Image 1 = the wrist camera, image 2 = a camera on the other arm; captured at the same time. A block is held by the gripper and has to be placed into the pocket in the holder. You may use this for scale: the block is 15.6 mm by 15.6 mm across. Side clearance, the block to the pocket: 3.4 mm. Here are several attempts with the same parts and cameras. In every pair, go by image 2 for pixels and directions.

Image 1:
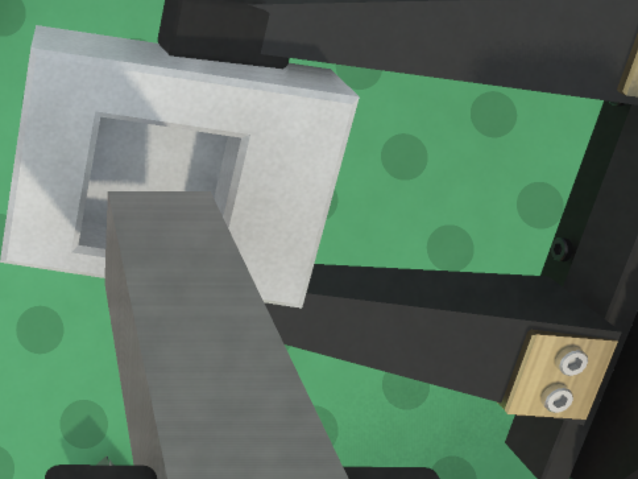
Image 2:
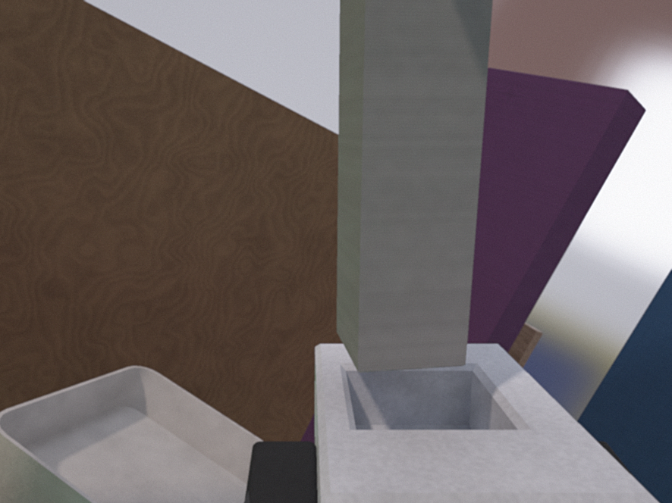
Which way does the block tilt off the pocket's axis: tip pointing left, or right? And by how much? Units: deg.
0°

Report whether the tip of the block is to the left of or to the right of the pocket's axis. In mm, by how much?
left, 4.3 mm

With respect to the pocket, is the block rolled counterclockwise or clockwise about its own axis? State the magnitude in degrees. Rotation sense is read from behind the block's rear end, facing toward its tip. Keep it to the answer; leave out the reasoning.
counterclockwise, 8°
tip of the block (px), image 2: (396, 348)

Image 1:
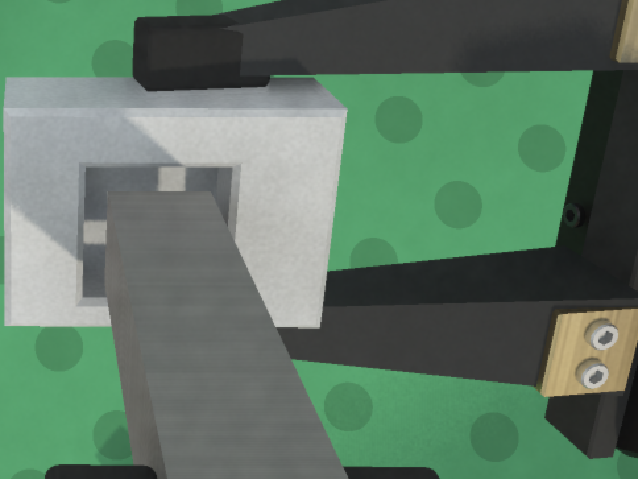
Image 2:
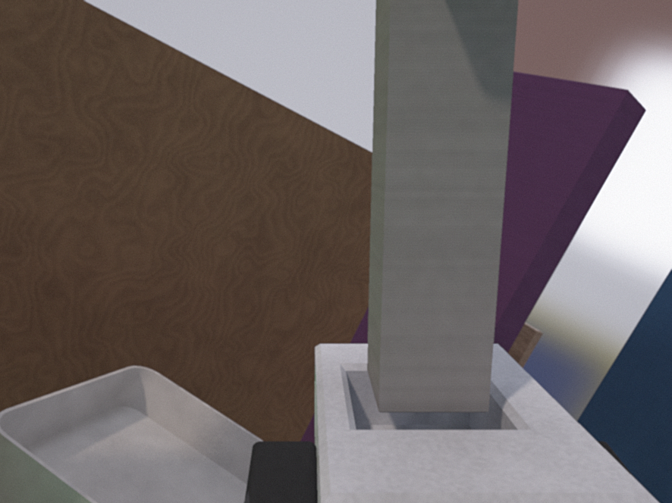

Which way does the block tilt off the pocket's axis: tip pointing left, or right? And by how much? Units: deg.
0°

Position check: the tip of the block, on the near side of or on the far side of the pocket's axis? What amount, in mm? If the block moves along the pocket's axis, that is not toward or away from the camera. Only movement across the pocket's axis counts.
0.0 mm

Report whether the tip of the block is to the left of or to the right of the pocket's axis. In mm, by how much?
0.0 mm

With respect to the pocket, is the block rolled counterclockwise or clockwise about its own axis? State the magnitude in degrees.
0°
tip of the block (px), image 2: (422, 390)

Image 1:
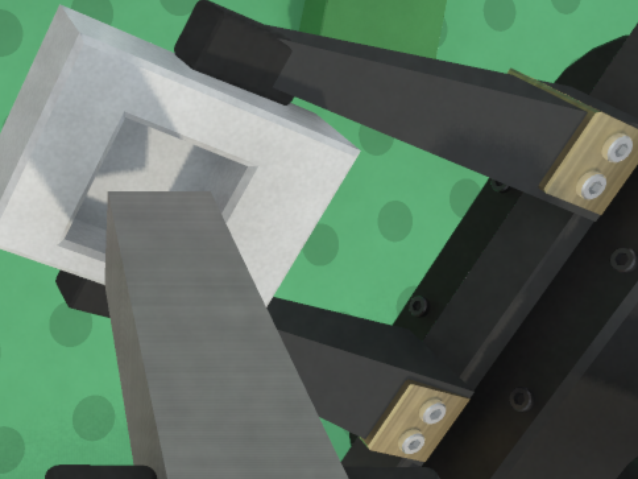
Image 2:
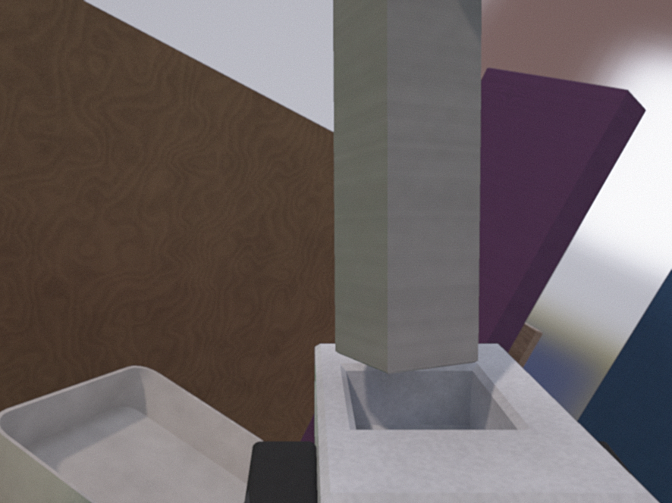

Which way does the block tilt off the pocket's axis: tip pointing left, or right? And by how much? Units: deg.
right, 2°

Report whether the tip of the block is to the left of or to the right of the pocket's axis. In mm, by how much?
left, 3.1 mm

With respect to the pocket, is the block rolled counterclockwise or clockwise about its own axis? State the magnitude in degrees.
counterclockwise, 24°
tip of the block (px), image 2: (403, 357)

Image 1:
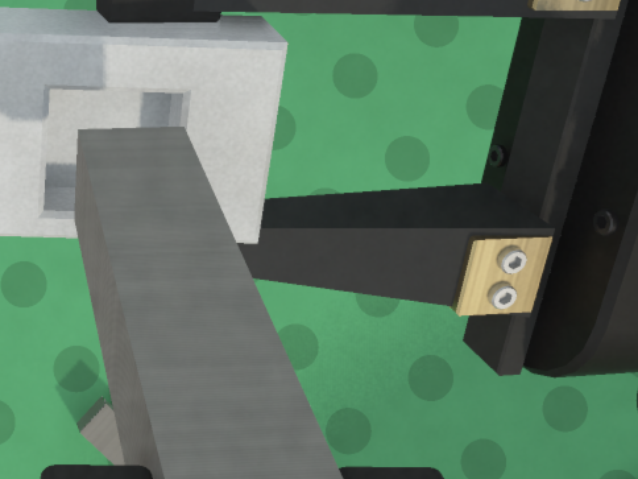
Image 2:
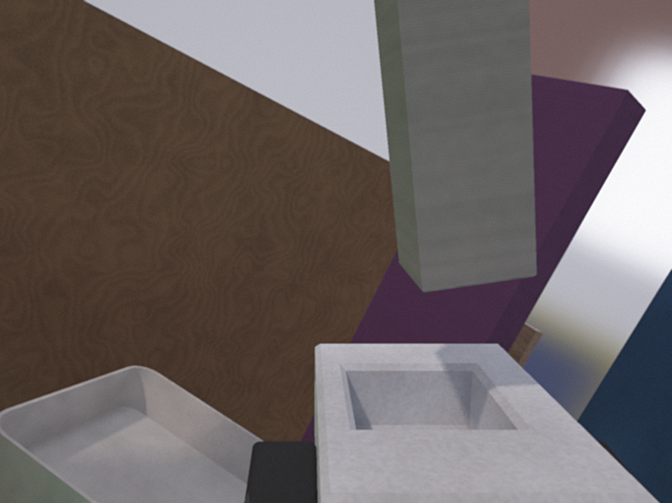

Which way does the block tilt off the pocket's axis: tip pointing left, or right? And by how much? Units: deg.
right, 7°

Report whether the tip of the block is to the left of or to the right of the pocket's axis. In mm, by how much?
right, 4.9 mm

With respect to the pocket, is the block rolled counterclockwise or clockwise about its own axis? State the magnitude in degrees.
counterclockwise, 2°
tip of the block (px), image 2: (461, 270)

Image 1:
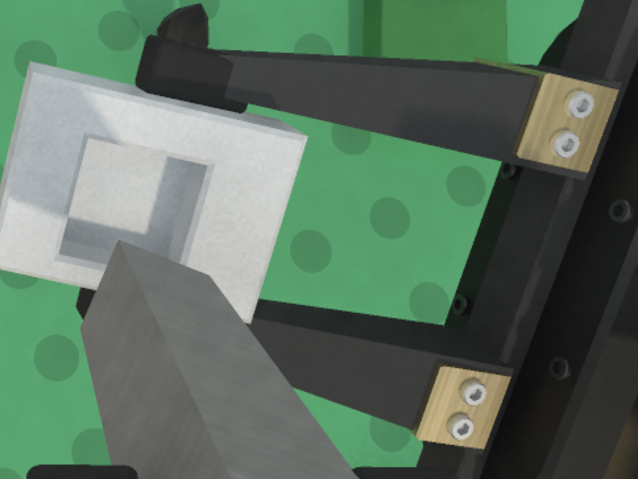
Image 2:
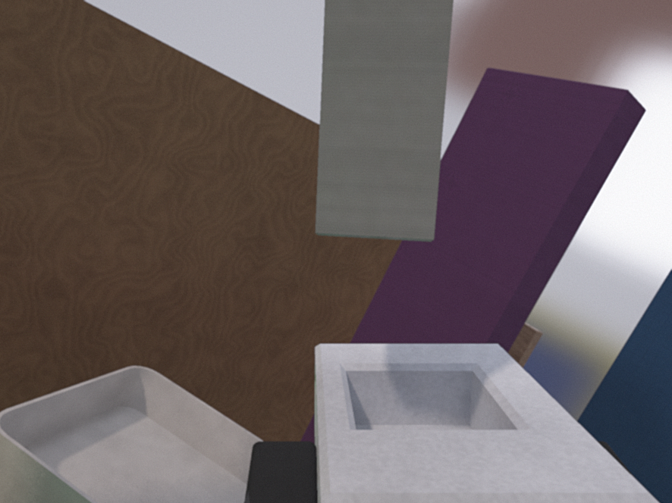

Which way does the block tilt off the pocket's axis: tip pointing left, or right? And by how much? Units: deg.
left, 2°

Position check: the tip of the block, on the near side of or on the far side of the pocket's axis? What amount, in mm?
near side, 1.7 mm

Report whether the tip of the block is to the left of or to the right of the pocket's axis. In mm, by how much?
left, 7.8 mm

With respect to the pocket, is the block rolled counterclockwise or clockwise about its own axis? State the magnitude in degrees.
clockwise, 9°
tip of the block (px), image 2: (375, 232)

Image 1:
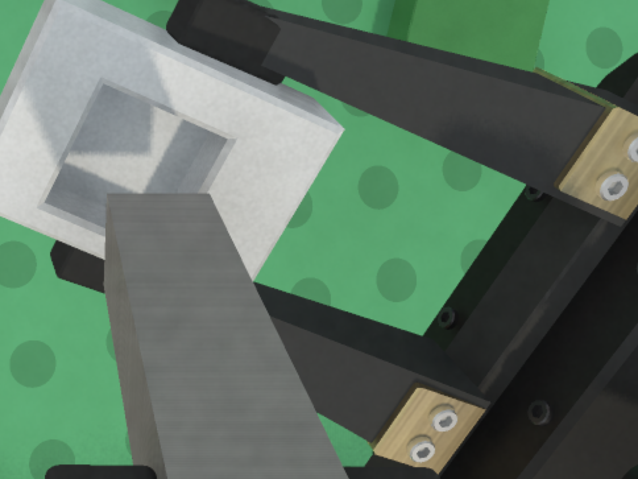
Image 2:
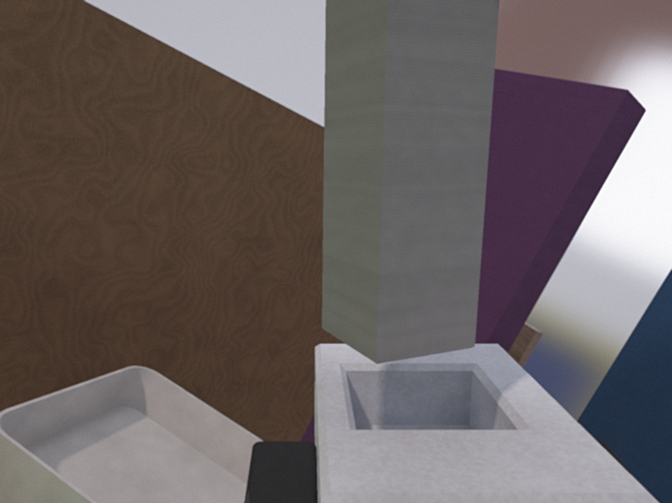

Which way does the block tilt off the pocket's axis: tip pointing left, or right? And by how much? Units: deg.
0°

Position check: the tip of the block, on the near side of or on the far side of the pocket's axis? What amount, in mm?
near side, 6.0 mm

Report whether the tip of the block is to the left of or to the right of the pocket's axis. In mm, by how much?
left, 4.4 mm

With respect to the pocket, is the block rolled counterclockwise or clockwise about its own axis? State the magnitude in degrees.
counterclockwise, 24°
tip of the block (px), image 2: (394, 338)
